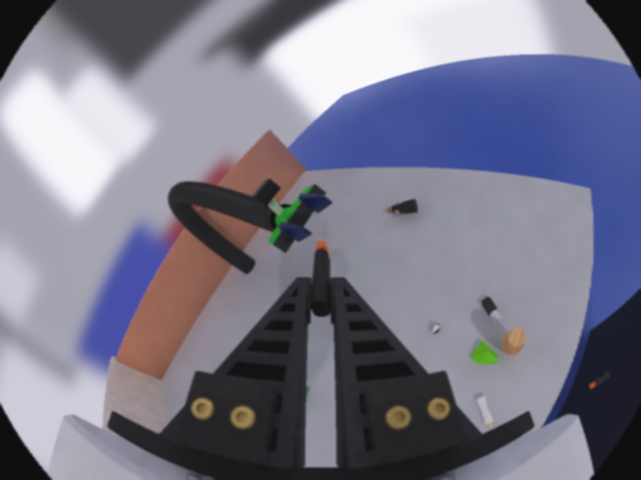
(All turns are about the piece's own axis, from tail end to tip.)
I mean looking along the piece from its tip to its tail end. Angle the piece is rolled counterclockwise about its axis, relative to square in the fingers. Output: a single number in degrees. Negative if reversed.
-14
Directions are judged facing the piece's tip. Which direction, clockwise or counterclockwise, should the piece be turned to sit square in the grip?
counterclockwise
